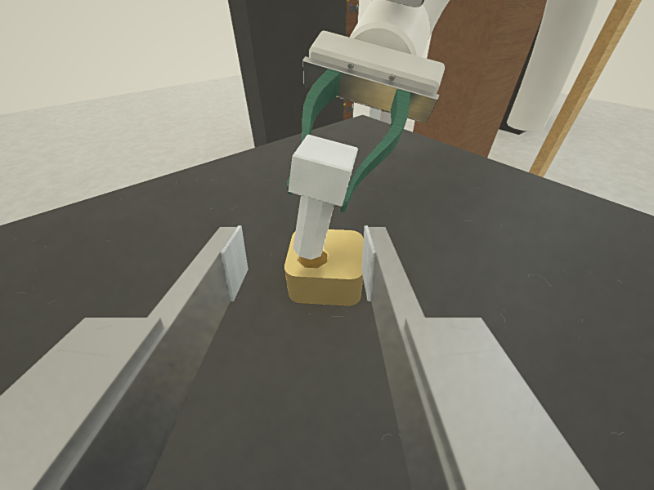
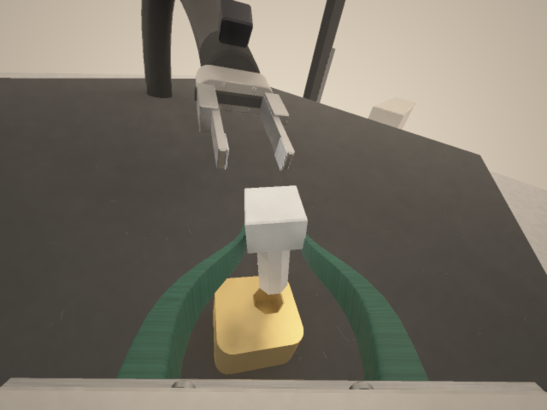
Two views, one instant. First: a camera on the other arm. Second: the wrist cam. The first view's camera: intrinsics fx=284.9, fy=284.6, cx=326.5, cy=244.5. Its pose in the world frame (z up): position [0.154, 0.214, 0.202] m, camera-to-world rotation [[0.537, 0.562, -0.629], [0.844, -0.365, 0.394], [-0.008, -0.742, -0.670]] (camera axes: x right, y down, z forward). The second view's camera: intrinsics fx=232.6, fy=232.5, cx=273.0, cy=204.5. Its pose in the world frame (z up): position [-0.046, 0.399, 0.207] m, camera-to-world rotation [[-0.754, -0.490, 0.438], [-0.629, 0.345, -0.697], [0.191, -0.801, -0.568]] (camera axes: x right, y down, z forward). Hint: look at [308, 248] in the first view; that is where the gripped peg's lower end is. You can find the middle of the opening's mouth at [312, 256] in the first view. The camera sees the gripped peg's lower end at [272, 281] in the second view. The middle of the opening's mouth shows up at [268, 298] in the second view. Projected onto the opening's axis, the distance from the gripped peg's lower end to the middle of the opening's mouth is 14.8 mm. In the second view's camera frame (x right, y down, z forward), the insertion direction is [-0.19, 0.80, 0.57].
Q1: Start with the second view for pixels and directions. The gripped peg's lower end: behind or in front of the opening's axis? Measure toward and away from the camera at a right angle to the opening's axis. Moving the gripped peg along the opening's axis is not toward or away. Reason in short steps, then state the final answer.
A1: The second view: tip at [272, 281], opening at [268, 298]
The first view: tip at [308, 248], opening at [312, 256]
Let g be the gap along the axis, d the offset away from the second view's camera, and s the offset to the right in the second view
s ≈ -0.7 mm
In the second view it looks 13.6 mm out along the axis: 0.56 g + 0.83 d = 13.6
In the first view it looks 6.7 mm out along the axis: 0.72 g - 0.56 d + 0.42 s = 6.7
Solving: g = 14.7 mm, d = 6.4 mm
So: Behind
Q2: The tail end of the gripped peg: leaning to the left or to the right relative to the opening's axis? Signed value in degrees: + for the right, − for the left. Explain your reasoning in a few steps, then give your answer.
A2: Tip at [272, 281]
50 mm back along its center line: [273, 238]
If it were straight, that would be at [286, 236]
The difference has a component of 12.1 px to the left
At about 1.46 px/mm, that's 12.1 / 1.46 = 8.3 mm
Its tail end leans asin(8.3 / 50) = 10° that way, so its tip points to the right
So: -10
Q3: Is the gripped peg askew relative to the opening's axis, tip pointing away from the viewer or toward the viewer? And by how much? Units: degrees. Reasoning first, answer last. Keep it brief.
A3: Tip at [272, 281]
50 mm back along its center line: [273, 238]
If it were straight, that would be at [286, 236]
The difference has a component of 5.0 px toward the viewer
At about 0.98 px/mm, that's 5.0 / 0.98 = 5.1 mm
Its tail end leans asin(5.1 / 50) = 6° that way, so its tip points away from the viewer
So: Away, 6 deg
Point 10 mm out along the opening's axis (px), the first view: [312, 247]
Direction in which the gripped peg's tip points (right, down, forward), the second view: [-0.01, 0.78, 0.62]
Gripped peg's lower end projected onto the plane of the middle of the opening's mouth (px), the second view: [269, 292]
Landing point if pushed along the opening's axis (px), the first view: [309, 261]
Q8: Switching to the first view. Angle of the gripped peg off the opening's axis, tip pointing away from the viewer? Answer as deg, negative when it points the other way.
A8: 1
